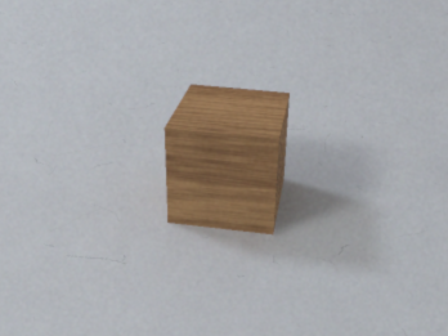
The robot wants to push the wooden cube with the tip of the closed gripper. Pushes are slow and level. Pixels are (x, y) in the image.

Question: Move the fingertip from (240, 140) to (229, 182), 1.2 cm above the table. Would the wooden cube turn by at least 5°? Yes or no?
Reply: No
